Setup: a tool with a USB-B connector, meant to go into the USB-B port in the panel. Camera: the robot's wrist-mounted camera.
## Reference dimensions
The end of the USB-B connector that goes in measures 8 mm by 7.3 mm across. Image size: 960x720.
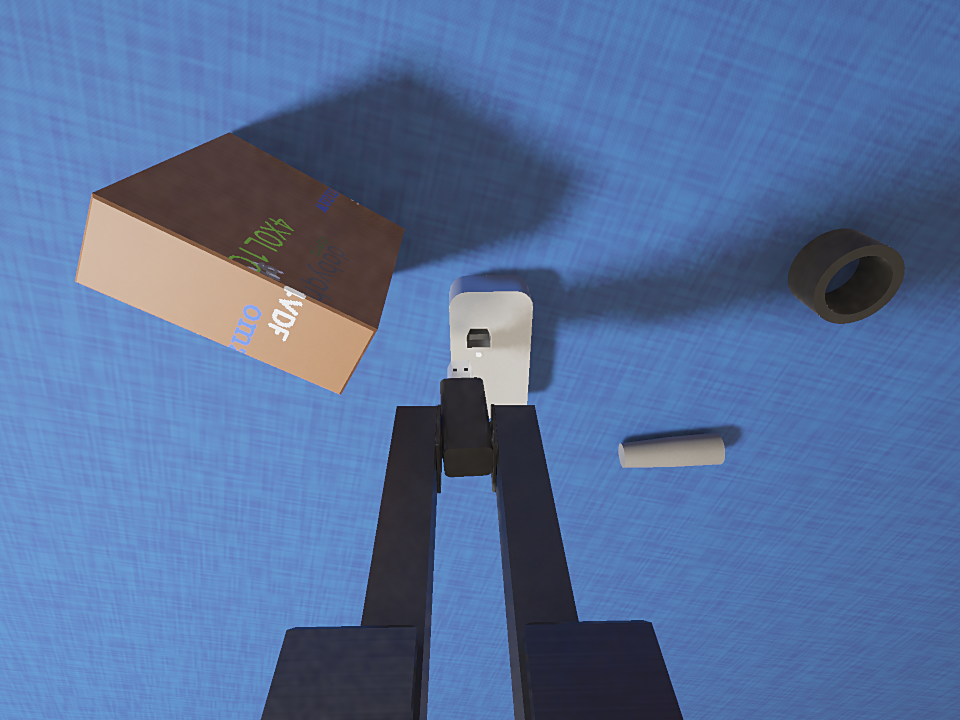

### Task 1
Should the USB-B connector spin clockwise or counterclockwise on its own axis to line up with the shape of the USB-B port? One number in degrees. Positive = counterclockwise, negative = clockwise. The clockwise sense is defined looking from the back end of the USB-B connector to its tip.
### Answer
0.9
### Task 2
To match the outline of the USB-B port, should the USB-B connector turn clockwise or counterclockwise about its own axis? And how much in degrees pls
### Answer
Counterclockwise, 0.9°
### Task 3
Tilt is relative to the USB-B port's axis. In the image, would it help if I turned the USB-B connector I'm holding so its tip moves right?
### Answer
Yes
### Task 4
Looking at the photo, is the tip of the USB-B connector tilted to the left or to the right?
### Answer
To the left.
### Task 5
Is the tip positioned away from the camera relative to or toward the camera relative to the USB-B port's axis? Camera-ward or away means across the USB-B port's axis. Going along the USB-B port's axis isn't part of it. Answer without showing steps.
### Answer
Away
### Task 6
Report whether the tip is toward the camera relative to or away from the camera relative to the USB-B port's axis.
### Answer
Away
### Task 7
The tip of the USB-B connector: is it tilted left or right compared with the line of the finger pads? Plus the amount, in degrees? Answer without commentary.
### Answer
Left, 3.0°
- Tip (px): (459, 369)
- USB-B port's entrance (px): (478, 338)
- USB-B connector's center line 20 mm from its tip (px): (463, 406)
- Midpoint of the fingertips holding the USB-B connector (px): (465, 428)
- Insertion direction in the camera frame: [-0.03, -0.54, 0.84]
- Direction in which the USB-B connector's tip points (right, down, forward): [-0.08, -0.55, 0.83]
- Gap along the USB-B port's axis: 14.5 mm
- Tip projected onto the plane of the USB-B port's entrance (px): (459, 346)
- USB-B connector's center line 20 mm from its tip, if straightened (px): (459, 406)
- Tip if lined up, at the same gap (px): (480, 360)
